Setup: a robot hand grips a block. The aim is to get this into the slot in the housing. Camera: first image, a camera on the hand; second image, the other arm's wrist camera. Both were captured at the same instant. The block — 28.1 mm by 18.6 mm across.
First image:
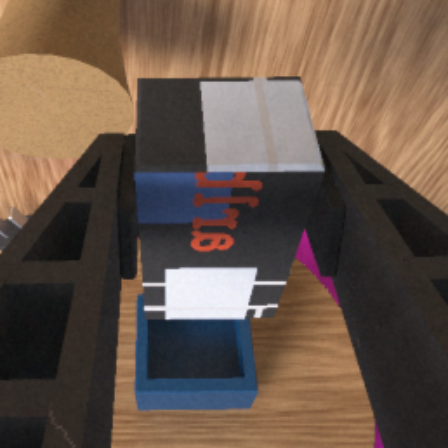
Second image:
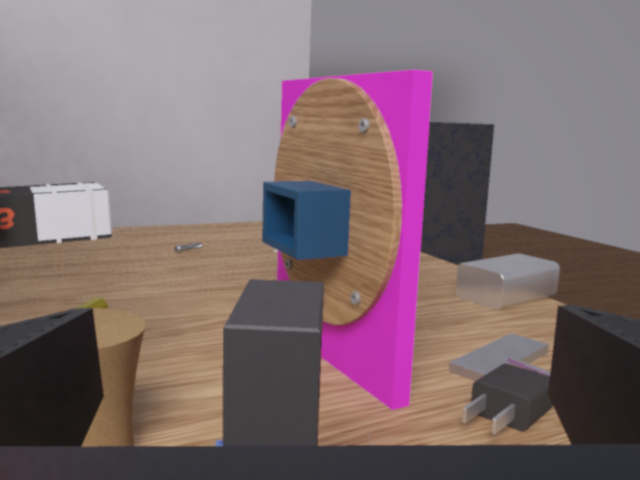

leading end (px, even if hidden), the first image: (206, 276)
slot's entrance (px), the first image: (194, 339)
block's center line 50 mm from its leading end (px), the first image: (220, 152)
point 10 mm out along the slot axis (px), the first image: (195, 330)
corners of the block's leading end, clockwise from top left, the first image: (149, 241), (258, 240), (269, 315), (148, 316)
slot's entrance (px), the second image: (279, 218)
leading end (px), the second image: (104, 208)
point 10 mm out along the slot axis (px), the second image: (259, 219)
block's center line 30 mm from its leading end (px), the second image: (22, 214)
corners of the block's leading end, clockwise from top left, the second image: (97, 183), (108, 191), (112, 235), (100, 223)
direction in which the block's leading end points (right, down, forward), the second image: [0.88, -0.10, 0.46]
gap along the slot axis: 78 mm
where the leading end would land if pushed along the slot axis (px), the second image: (279, 202)
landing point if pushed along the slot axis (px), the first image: (194, 365)
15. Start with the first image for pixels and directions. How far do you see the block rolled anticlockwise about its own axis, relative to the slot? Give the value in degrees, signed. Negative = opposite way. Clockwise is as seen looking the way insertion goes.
0
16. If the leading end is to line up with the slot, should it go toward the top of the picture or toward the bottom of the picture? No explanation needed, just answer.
up
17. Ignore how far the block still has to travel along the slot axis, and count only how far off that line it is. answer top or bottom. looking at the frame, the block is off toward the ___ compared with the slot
bottom
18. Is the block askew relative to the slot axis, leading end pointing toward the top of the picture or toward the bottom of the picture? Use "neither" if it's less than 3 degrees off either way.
neither
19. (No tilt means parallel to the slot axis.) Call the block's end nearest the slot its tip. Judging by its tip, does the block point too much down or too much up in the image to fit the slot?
down
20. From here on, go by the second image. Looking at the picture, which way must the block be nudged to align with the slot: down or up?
Down
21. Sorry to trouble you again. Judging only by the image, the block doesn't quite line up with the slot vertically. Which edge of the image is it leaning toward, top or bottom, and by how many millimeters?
Top, 8 mm
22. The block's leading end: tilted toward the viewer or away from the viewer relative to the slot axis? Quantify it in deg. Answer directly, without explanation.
0 degrees
